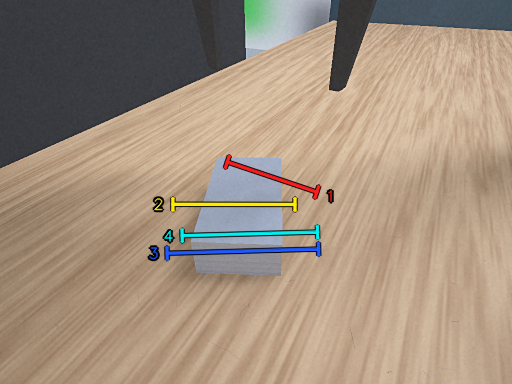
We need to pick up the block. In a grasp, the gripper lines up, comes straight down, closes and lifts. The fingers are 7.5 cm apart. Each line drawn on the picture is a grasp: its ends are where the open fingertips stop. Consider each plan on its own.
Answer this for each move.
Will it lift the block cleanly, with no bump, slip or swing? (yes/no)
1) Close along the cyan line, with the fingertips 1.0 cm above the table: yes
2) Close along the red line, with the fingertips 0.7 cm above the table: no
